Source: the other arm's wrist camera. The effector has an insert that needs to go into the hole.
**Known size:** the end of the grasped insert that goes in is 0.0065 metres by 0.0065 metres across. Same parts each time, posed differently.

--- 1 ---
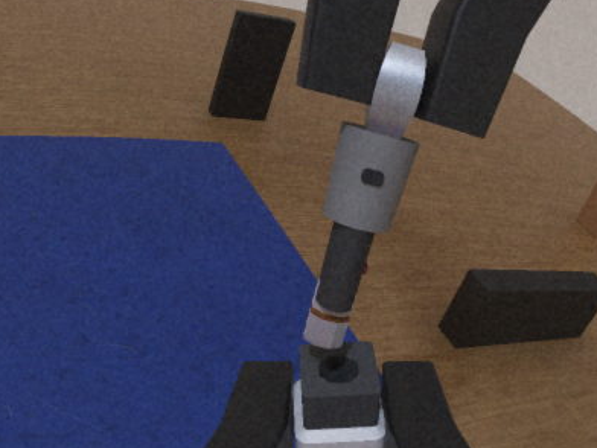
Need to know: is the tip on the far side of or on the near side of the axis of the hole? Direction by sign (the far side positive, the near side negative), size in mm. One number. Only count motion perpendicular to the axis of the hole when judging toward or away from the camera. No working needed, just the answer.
0
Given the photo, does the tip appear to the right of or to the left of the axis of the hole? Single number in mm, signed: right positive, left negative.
-3
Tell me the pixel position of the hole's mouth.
(338, 368)
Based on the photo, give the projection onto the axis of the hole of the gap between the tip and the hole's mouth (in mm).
7 mm

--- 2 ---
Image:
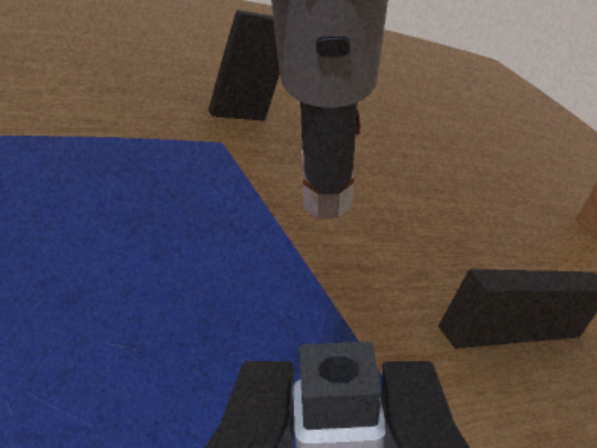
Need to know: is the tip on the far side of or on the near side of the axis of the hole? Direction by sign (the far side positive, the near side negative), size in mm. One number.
-5
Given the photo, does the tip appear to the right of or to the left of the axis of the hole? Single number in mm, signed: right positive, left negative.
-2
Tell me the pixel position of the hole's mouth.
(338, 368)
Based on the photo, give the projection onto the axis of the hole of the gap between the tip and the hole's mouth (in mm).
36 mm

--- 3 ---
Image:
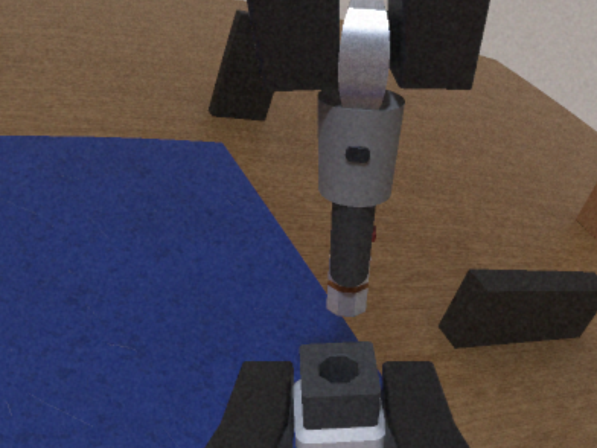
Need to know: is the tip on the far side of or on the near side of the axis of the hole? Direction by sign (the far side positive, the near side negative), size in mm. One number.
3
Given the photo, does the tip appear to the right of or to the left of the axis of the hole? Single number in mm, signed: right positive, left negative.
1
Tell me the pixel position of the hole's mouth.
(338, 368)
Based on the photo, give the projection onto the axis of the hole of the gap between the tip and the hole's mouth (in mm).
12 mm

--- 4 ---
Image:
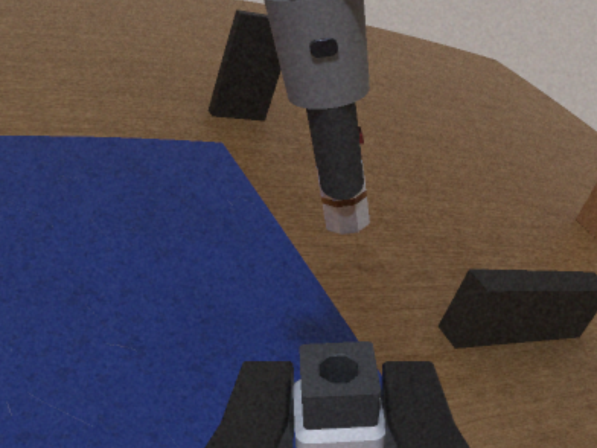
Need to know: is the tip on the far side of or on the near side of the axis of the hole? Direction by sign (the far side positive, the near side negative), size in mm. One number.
1
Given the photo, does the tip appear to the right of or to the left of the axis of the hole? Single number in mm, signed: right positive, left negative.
1
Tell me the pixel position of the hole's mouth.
(338, 368)
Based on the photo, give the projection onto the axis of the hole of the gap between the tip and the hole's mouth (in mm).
29 mm

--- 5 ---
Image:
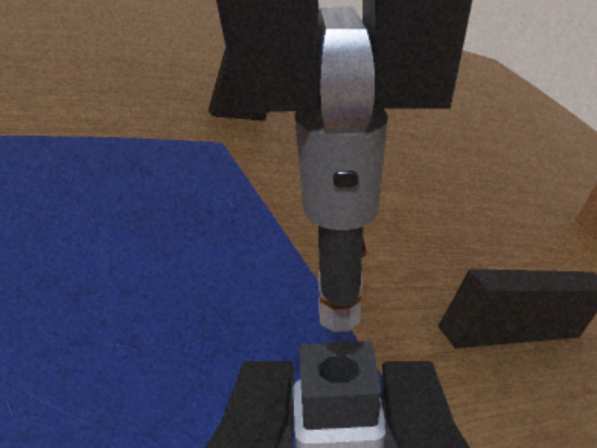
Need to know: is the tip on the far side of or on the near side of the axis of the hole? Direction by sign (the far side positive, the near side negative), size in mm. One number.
0
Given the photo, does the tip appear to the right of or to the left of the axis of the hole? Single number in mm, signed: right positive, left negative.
0
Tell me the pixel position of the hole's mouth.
(338, 368)
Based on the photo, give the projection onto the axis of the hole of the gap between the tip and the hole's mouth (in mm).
11 mm

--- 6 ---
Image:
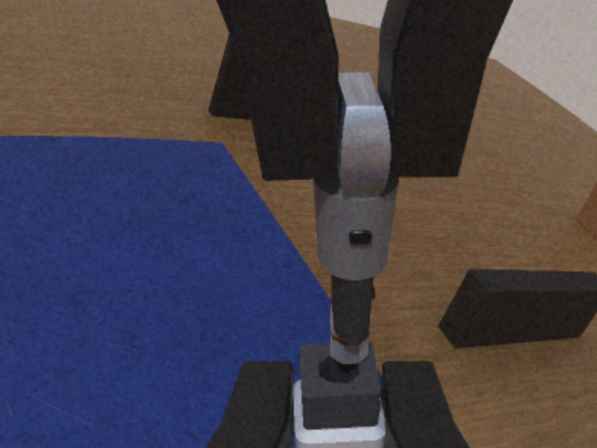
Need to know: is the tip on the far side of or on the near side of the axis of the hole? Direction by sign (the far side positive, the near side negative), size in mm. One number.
3
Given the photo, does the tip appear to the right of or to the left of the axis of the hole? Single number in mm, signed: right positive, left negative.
2
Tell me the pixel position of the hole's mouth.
(338, 368)
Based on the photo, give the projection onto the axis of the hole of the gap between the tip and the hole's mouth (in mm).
1 mm

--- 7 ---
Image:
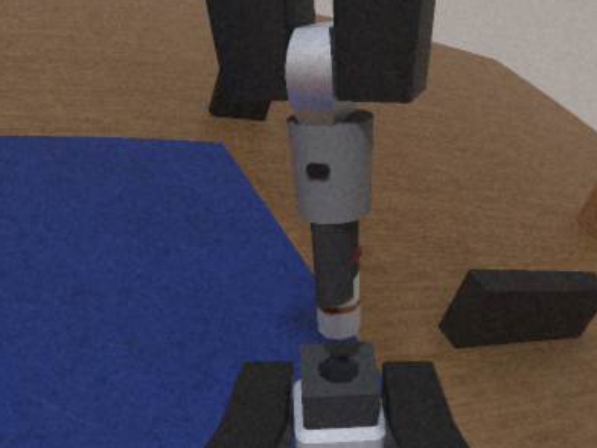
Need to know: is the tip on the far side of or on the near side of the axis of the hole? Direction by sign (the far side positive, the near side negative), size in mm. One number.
0
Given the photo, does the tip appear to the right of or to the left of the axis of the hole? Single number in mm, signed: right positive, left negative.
0
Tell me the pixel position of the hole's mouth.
(338, 368)
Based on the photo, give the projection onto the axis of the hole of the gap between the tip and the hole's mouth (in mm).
9 mm

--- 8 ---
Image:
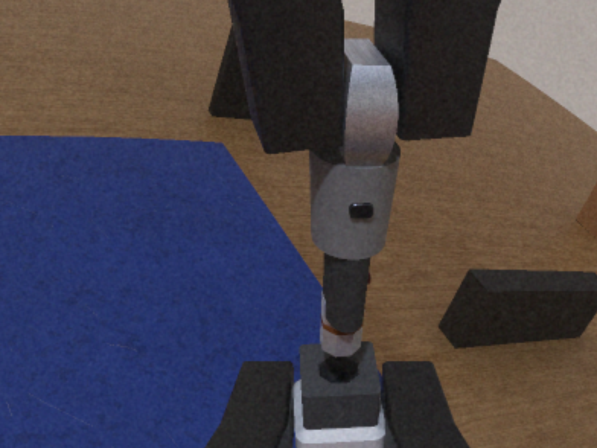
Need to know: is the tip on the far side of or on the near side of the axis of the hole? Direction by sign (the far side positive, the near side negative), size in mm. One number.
-1
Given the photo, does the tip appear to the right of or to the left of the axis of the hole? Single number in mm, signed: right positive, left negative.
0
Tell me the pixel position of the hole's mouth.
(338, 368)
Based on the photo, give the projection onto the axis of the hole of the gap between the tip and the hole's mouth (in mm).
7 mm
